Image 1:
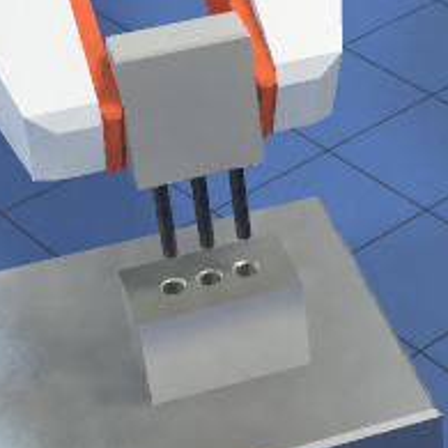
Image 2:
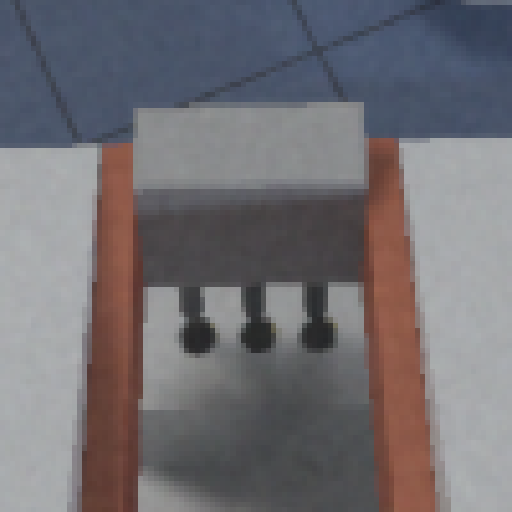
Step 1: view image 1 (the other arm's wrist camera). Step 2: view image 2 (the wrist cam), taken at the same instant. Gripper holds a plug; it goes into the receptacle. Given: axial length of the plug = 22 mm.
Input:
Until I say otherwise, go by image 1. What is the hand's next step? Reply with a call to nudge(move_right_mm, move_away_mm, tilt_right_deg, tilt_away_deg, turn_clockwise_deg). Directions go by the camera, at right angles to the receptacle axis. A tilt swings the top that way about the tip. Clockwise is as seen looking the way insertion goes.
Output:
nudge(-0.2, 0.0, 0, 0, 0)
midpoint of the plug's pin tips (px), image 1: [207, 244]
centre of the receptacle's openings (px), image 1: [209, 277]
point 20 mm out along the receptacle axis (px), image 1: [183, 96]
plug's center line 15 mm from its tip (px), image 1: [187, 107]
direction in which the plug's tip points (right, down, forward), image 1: [0.02, 0.78, 0.62]
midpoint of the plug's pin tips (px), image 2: [253, 308]
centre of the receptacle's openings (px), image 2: [258, 334]
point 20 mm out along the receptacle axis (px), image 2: [255, 193]
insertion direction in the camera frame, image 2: [0.02, 0.57, 0.82]
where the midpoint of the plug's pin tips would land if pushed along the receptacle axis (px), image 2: [254, 333]
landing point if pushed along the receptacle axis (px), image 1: [212, 277]
